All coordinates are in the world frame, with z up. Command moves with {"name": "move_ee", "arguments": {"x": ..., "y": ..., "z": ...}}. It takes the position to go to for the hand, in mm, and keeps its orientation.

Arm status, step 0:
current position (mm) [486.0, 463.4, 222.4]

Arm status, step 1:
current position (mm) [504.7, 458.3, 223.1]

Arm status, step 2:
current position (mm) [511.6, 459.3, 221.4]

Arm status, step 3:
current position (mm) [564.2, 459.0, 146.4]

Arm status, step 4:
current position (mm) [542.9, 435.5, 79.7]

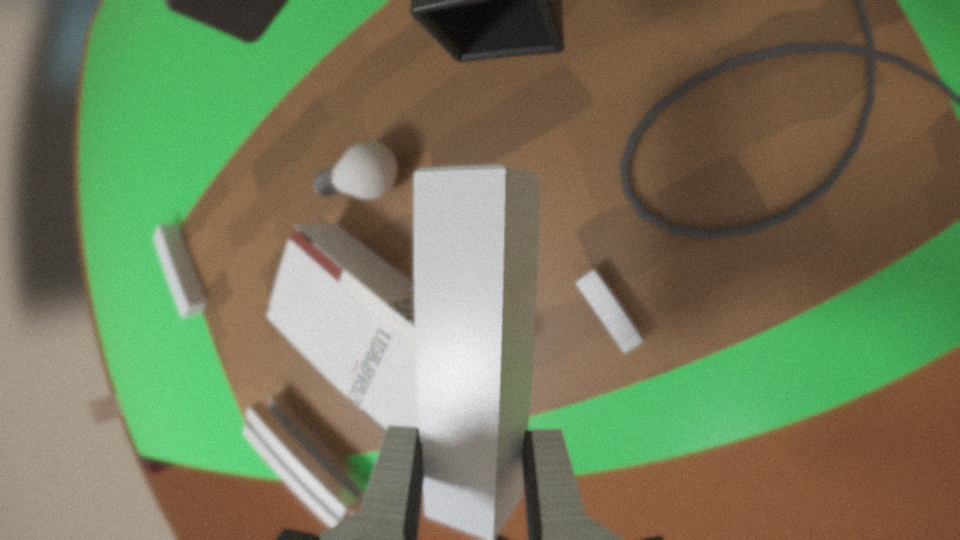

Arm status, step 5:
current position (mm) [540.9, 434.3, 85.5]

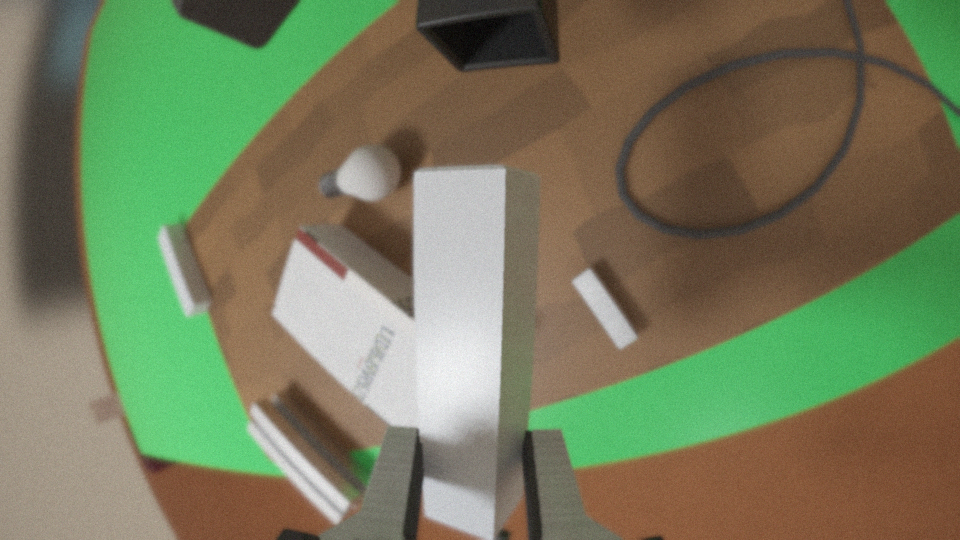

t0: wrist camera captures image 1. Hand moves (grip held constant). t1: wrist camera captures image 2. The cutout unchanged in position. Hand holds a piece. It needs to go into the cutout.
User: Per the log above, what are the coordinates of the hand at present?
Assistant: [540.9, 434.3, 85.5]
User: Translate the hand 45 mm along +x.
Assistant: {"name": "move_ee", "arguments": {"x": 585.9, "y": 434.3, "z": 85.5}}
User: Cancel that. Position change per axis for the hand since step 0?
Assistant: [54.9, -29.1, -136.9]
